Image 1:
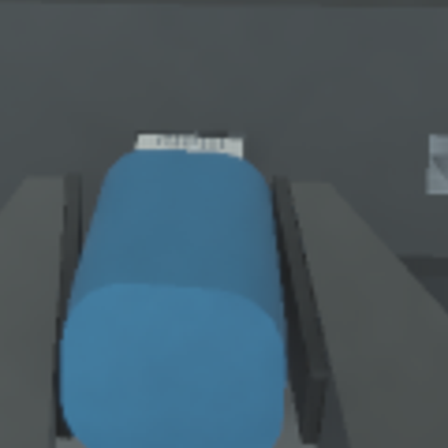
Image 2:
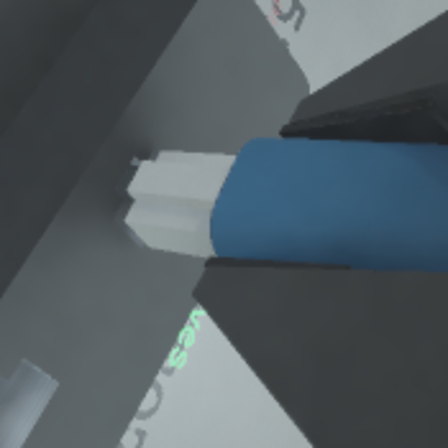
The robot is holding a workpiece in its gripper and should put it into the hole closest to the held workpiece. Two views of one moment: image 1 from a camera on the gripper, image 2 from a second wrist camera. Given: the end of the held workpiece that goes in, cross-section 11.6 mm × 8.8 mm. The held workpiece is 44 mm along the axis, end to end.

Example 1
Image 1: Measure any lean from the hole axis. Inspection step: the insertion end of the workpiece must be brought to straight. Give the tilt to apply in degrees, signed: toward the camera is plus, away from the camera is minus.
6°
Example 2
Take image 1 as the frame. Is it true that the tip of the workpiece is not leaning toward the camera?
Yes
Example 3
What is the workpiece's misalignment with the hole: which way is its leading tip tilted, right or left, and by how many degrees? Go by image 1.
Right, 5 degrees
